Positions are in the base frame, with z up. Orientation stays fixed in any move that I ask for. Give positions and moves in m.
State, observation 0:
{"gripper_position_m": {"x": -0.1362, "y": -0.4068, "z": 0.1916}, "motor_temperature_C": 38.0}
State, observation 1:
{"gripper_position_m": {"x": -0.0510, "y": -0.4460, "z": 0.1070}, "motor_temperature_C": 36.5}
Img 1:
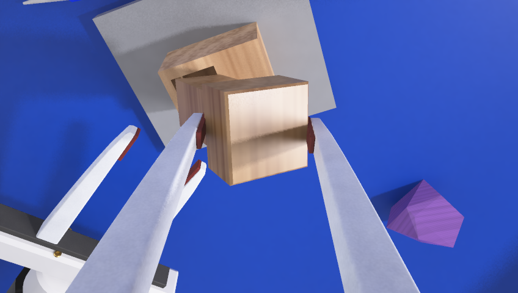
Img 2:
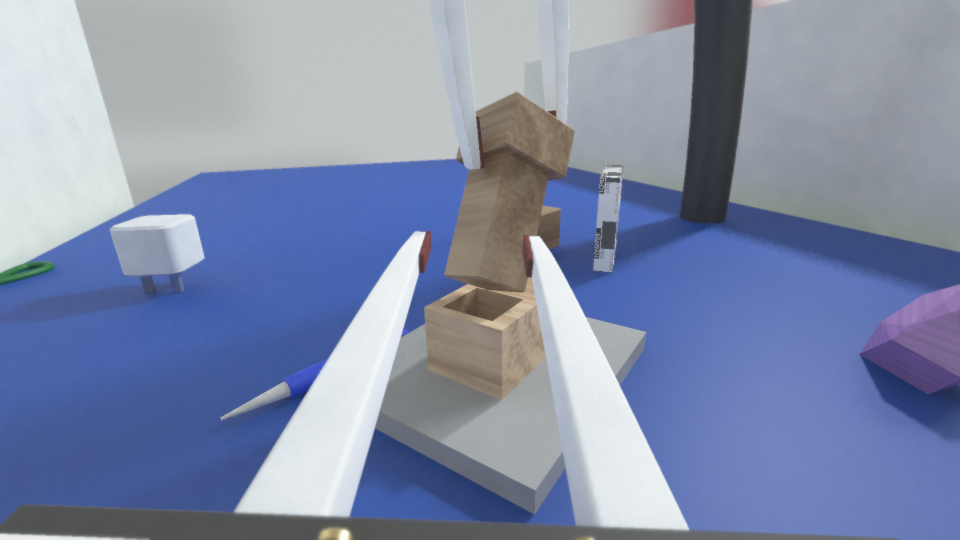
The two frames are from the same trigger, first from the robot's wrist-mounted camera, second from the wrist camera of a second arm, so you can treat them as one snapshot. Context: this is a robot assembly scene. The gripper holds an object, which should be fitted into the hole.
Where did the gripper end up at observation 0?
{"x": -0.1362, "y": -0.4068, "z": 0.1916}
